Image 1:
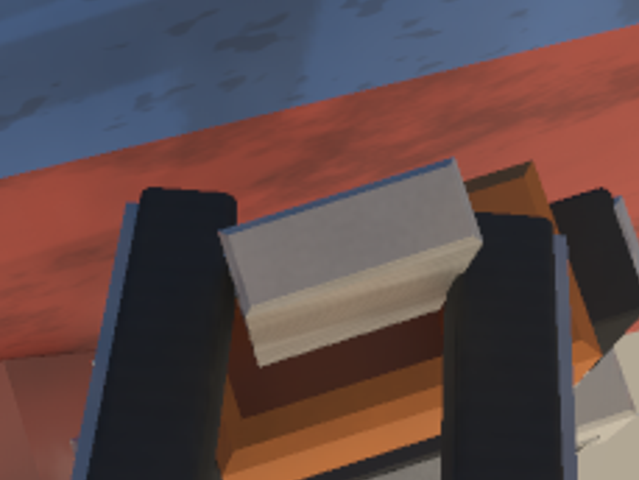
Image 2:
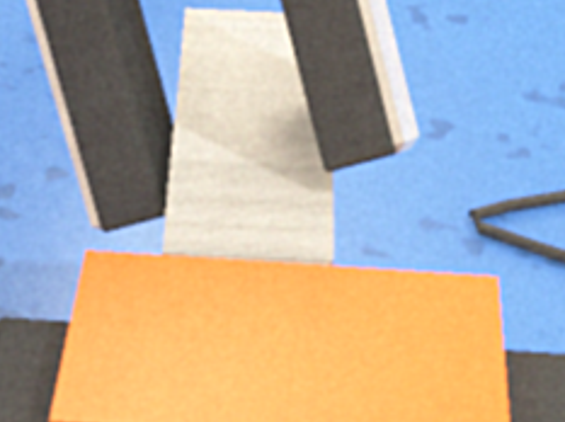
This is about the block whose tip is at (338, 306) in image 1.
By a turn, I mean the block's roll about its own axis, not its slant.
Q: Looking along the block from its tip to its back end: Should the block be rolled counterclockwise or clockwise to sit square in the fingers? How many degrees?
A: Counterclockwise, 22.2°
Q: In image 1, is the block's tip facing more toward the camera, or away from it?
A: Away
